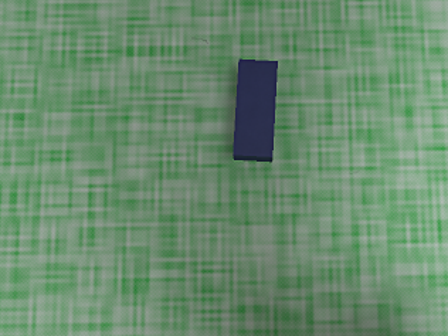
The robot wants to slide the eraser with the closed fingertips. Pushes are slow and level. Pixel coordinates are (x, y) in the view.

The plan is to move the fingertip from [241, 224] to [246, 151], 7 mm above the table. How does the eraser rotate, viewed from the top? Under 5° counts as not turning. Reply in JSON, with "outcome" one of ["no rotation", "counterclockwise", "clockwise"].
{"outcome": "no rotation"}
